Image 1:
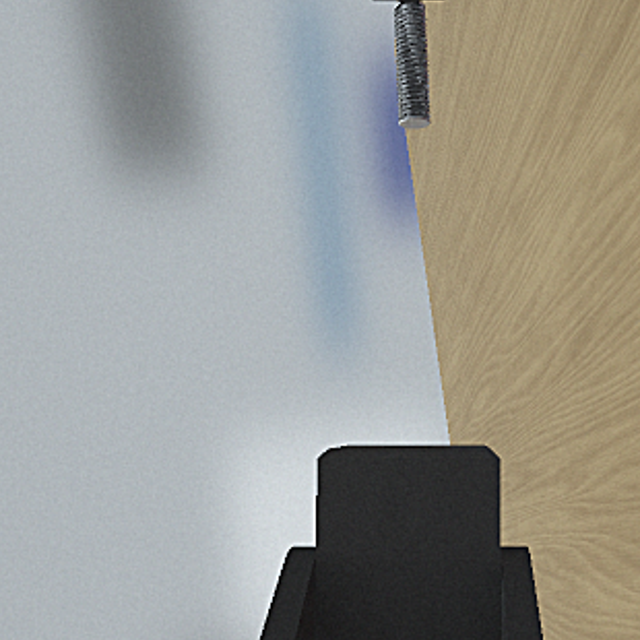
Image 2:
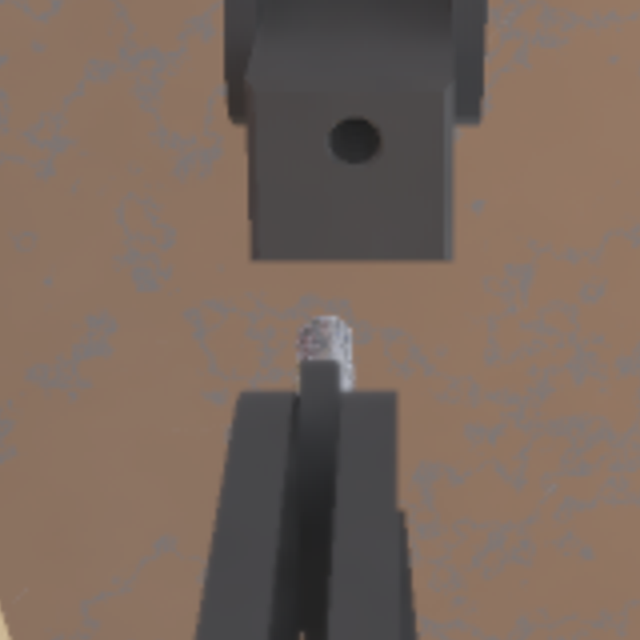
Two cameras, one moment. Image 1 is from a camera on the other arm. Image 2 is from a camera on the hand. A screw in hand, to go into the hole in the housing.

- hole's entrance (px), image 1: (408, 447)
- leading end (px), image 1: (414, 124)
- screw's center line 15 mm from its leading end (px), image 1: (410, 28)
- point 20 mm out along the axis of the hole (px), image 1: (409, 311)
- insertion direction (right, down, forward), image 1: [0.00, 0.99, -0.12]
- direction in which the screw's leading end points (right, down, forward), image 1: [0.05, 1.00, -0.09]
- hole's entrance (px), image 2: (354, 142)
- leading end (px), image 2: (325, 338)
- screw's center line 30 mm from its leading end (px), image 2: (321, 542)
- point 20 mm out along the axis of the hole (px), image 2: (347, 216)
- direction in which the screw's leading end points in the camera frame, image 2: [-0.06, -0.26, 0.96]
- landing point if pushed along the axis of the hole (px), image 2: (347, 129)
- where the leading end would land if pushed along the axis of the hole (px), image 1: (412, 447)

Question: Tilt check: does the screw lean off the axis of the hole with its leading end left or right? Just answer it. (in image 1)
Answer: right

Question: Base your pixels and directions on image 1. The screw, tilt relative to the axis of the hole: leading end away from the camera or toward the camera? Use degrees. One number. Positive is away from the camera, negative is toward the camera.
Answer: 1

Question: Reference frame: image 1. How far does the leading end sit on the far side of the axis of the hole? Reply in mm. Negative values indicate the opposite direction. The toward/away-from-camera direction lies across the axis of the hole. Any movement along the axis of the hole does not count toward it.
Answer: -2

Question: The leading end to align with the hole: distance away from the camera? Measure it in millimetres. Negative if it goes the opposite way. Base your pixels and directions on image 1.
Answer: 2
